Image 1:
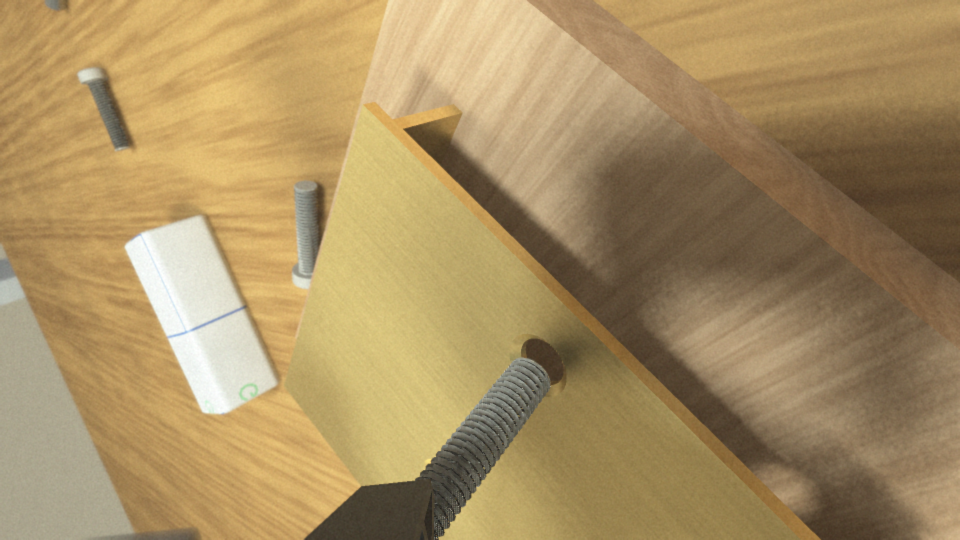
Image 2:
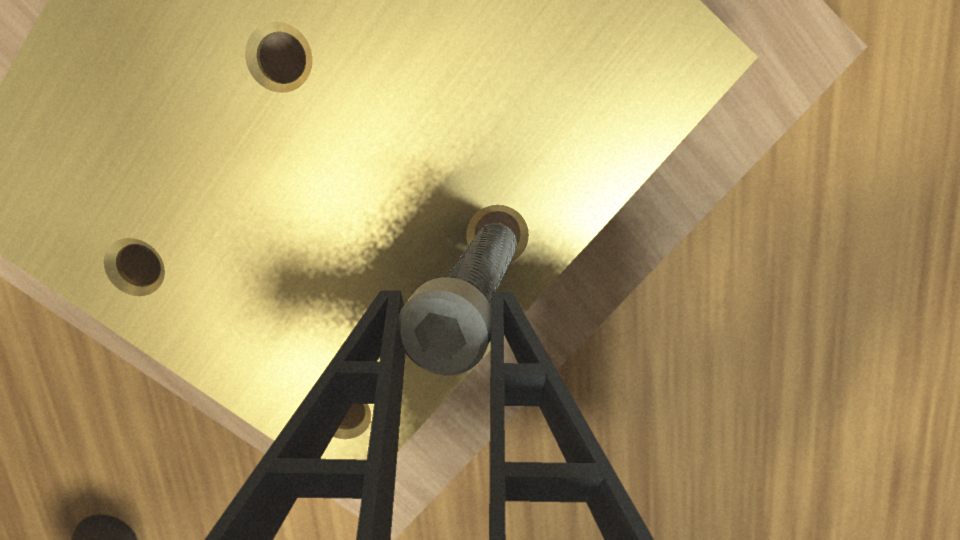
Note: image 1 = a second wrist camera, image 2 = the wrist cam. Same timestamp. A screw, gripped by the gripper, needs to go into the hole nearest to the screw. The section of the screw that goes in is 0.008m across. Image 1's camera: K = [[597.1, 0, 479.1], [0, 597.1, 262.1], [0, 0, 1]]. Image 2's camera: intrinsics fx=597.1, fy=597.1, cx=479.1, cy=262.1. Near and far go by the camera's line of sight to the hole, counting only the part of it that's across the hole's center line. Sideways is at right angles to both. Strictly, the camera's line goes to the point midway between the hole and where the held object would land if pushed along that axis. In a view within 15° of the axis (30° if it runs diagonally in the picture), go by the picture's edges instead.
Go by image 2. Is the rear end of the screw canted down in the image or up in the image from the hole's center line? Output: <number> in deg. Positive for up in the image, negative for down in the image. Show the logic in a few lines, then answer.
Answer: Tip at (496, 242)
30 mm back along its center line: (458, 305)
If it were straight, that would be at (499, 294)
The difference has a component of 12.2 px down in the image
At about 6.51 px/mm, that's 12.2 / 6.51 = 1.9 mm
Its rear end leans asin(1.9 / 30) = 4° that way, so its tip points up in the image
Answer: -4
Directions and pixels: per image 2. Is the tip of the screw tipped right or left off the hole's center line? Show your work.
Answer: Tip at (496, 242)
30 mm back along its center line: (458, 305)
If it were straight, that would be at (499, 294)
The difference has a component of 40.8 px left
At about 6.92 px/mm, that's 40.8 / 6.92 = 5.9 mm
Its rear end leans asin(5.9 / 30) = 11° that way, so its tip points right
Answer: right
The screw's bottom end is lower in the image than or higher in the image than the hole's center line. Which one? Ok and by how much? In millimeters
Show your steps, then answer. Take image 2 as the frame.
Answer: Tip at (496, 242), hole at (497, 235)
Gap along the axis ≈ 2.5 mm
Pushed straight in, it lands at (496, 238)
Its miss has a component of 3.4 px down in the image
Scale that way ≈ 4.96 px/mm
Offset = 3.4 / 4.96 = 0.7 mm
Answer: 0.7 mm lower
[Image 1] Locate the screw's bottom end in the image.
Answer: (531, 374)
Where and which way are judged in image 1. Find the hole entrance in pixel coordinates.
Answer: (536, 365)
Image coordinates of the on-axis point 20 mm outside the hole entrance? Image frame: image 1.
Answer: (459, 427)
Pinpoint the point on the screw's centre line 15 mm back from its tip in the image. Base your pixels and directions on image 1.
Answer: (482, 437)
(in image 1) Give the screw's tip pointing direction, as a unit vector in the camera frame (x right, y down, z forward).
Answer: [0.56, -0.53, 0.64]
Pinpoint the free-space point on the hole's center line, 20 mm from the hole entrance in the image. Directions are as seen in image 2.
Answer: (499, 264)
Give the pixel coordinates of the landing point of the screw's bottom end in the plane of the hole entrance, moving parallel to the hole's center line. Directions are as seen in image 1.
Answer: (540, 367)
